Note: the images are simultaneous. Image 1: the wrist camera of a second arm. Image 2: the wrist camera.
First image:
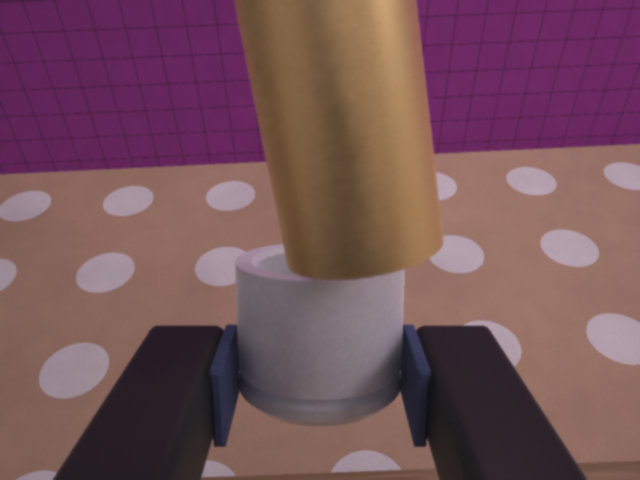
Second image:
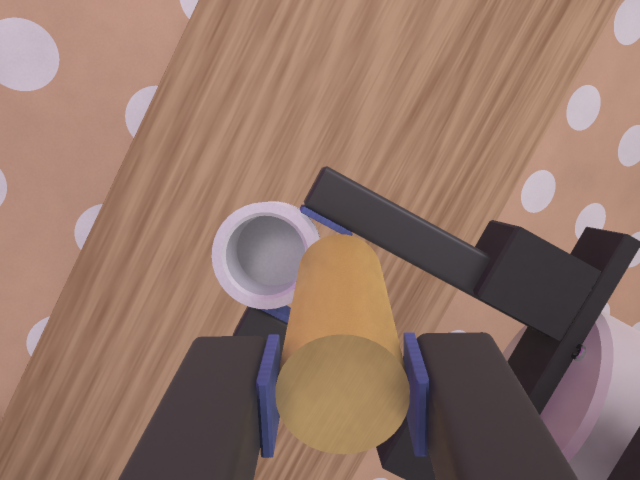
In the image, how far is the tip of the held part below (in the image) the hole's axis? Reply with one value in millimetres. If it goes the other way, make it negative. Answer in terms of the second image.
+4.0

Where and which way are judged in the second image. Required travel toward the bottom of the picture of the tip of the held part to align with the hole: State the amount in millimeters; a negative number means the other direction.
-4.0

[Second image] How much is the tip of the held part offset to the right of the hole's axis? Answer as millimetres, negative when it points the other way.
+20.2

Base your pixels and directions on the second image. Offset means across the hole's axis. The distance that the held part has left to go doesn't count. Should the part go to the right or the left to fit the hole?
It should go to the left.

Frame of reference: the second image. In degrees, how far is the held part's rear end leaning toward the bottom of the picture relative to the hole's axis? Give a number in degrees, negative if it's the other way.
+11

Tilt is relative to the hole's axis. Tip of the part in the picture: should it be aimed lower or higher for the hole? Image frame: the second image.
lower

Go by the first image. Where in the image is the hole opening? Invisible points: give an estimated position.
(320, 258)

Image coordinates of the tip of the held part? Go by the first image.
(364, 249)

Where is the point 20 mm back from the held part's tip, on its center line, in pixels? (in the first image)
(340, 102)

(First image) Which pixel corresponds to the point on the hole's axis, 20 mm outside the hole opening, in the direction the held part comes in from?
(320, 142)

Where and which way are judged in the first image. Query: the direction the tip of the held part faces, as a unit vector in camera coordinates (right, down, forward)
[0.17, 0.94, 0.29]

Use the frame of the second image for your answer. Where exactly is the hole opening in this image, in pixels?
(265, 256)

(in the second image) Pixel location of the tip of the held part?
(339, 274)

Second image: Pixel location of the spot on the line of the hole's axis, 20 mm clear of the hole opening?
(254, 264)

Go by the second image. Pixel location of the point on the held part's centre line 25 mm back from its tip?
(340, 311)

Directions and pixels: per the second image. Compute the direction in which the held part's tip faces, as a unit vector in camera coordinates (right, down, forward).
[0.03, -0.27, 0.96]

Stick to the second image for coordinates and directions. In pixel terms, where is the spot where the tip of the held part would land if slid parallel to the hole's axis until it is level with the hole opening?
(339, 271)

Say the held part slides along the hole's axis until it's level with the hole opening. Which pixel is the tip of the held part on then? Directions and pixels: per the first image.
(363, 291)

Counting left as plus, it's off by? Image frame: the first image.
-6.7 mm

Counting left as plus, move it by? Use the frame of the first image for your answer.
6.7 mm
